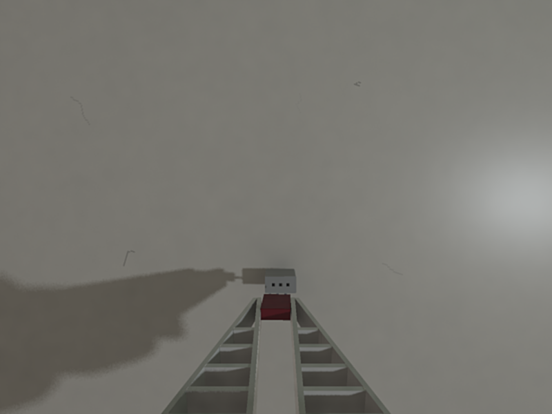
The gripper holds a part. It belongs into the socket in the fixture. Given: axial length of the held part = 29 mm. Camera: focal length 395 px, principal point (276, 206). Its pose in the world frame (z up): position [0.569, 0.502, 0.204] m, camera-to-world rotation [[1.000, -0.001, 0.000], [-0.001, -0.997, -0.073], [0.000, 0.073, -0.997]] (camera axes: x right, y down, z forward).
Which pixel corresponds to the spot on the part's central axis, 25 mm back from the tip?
(275, 311)
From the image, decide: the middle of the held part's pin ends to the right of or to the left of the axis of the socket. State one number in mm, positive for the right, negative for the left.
-1.5
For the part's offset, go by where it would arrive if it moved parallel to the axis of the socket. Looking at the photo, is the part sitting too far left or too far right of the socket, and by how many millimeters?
Too far left, 1.5 mm
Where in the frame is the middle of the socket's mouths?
(280, 284)
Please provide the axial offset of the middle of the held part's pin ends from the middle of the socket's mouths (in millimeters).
12.1 mm
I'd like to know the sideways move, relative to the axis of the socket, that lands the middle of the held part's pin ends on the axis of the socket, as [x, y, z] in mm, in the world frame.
[1.5, 1.2, 0.0]
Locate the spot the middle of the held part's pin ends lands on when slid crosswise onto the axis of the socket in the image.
(280, 292)
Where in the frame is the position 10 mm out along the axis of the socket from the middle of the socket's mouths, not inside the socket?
(280, 290)
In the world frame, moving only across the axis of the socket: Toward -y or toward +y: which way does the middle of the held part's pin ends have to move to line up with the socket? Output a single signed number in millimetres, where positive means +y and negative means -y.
1.2
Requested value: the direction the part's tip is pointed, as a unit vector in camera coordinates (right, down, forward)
[0.03, -0.04, 1.00]
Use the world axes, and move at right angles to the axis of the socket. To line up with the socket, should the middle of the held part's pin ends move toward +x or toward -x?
+x
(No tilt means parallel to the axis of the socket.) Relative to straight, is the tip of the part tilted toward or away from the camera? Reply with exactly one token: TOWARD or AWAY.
AWAY
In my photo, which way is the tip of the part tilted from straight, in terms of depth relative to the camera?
Away from the camera
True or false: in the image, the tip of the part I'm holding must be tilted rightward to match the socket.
False
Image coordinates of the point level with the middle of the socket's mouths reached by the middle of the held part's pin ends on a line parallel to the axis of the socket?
(277, 287)
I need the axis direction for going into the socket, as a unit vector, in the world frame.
[0.00, 0.00, -1.00]
